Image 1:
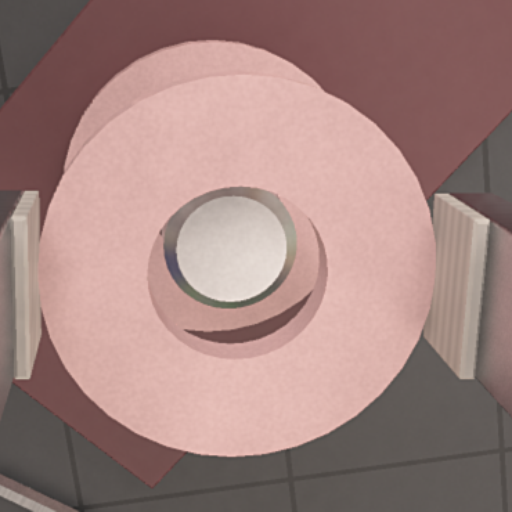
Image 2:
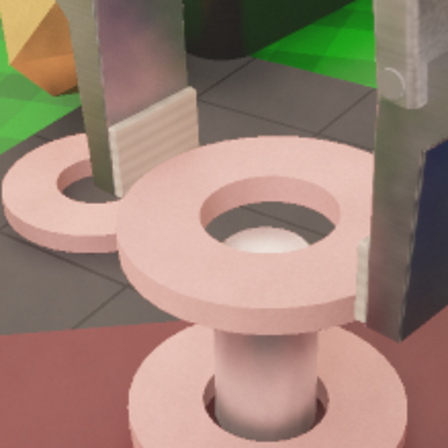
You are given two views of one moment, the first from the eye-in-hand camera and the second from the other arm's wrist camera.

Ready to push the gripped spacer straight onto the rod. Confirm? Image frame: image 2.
Yes. It's lined up and straight, so push it straight on.

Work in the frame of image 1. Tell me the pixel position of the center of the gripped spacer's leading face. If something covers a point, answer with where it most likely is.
(233, 262)

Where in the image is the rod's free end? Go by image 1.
(231, 249)

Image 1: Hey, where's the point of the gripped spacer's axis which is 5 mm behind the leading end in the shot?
(236, 272)

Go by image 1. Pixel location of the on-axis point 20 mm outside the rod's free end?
(247, 293)

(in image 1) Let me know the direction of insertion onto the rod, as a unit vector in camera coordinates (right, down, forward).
[-0.02, -0.23, 0.97]

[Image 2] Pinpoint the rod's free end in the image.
(265, 251)

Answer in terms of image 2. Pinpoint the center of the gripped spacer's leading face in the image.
(269, 238)

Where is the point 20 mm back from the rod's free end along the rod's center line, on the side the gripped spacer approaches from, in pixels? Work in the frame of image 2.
(265, 163)

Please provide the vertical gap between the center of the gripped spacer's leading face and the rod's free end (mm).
2.4

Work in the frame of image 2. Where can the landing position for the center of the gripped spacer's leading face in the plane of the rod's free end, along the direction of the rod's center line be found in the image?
(269, 248)

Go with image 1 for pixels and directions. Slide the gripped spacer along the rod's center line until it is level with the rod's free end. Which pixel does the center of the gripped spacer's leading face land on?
(231, 257)

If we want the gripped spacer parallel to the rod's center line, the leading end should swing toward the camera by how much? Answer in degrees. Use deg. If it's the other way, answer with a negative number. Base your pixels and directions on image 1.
0.8

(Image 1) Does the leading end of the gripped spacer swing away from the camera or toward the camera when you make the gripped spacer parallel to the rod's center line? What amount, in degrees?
0.8° toward
